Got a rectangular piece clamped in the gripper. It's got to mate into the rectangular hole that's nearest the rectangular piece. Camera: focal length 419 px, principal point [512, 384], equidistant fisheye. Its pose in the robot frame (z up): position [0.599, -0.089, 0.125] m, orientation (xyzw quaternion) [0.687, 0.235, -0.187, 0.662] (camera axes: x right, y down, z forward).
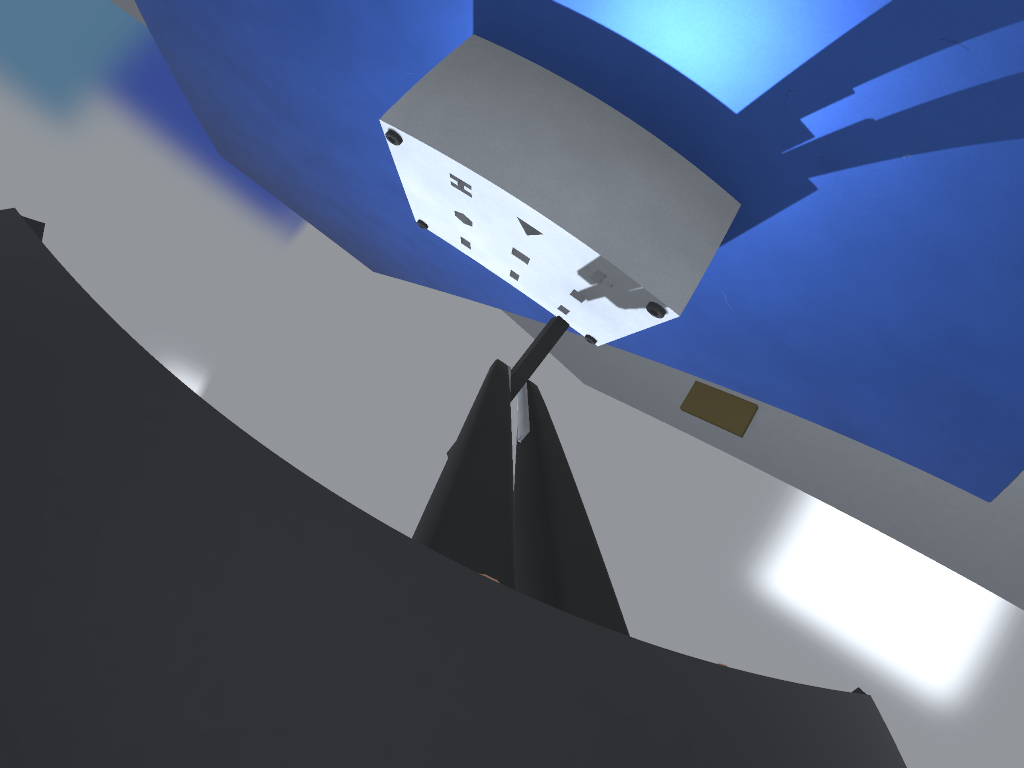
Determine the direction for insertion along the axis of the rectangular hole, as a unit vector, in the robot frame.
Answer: [0.00, 0.00, -1.00]

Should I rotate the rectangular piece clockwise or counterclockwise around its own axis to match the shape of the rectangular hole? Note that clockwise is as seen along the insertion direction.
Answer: counterclockwise

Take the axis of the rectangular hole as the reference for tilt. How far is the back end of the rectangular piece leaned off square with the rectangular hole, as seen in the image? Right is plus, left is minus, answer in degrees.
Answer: -3°

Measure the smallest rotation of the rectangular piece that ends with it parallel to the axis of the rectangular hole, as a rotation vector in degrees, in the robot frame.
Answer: [2, 3, 0]

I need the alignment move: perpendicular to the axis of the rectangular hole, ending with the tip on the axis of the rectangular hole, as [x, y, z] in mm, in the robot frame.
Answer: [0.0, 0.0, 0.0]
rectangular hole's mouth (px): [578, 296]
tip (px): [561, 320]
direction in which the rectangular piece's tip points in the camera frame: [0.61, -0.79, 0.09]
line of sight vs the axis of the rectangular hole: 72°
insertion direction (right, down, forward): [0.57, -0.82, 0.05]
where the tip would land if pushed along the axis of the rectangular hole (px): [578, 296]
